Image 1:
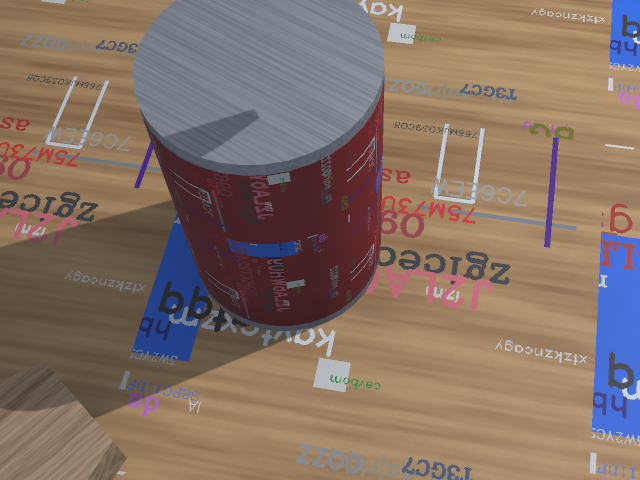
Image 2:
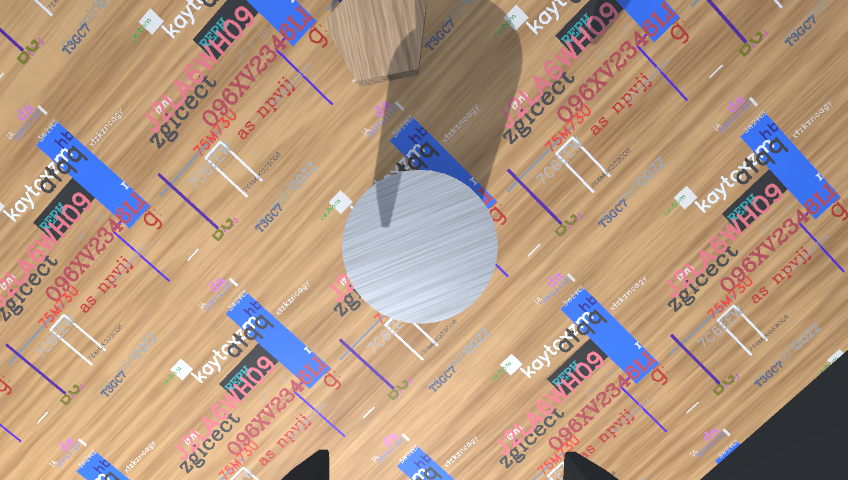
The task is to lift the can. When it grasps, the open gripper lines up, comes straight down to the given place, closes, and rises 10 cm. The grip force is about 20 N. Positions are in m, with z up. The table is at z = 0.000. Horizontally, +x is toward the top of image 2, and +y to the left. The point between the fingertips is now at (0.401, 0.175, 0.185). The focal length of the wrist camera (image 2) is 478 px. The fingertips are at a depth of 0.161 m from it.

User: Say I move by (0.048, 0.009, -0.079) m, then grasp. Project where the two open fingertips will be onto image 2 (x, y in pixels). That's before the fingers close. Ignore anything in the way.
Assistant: (338, 275) and (500, 277)

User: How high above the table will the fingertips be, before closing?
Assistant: 0.106 m

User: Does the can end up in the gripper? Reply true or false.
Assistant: true
